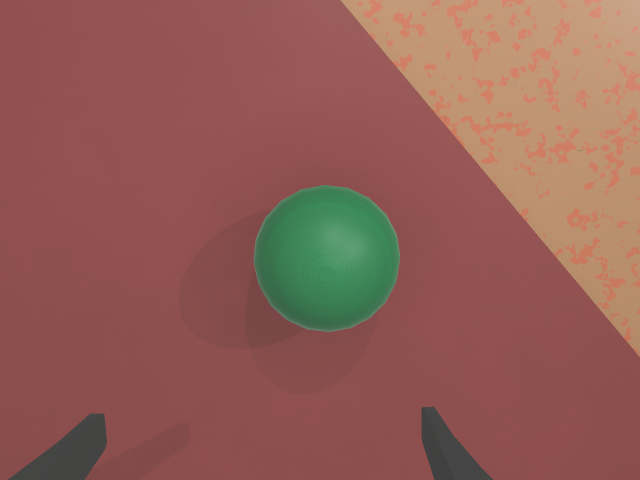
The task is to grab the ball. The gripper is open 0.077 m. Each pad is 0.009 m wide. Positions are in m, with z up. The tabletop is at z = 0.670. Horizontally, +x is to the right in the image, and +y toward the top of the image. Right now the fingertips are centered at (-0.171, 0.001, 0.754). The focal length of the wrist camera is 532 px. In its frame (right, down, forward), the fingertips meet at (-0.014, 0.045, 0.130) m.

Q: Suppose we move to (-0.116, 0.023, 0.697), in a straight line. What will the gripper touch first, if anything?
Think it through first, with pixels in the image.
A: Path of the gripper's tip: (263, 425) to (441, 280)
Height above the table: 0.084 m to 0.027 m
After 0.061 m, a finger hits the ball at (283, 301).
Answer: The ball
